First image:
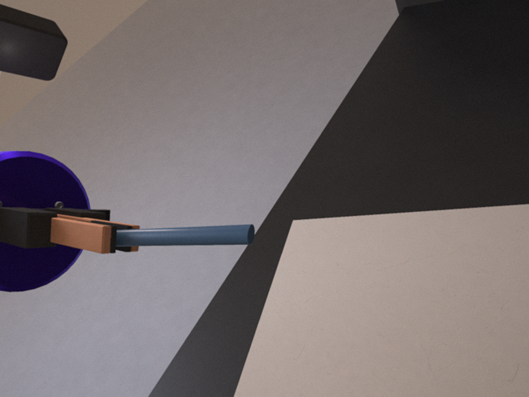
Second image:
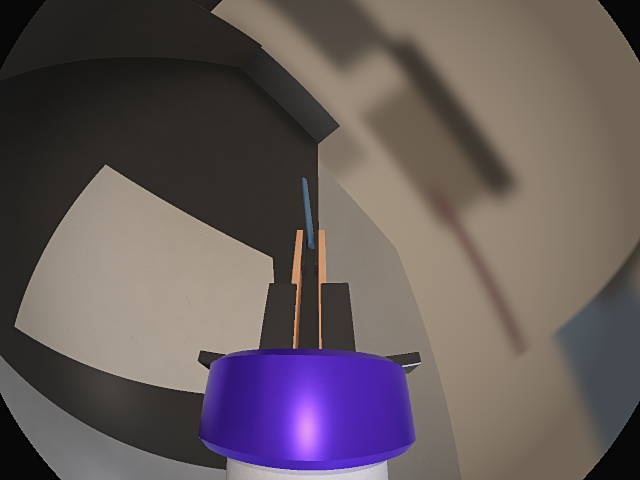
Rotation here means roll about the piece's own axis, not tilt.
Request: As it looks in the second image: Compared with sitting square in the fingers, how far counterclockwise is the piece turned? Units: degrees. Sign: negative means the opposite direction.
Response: 19.9
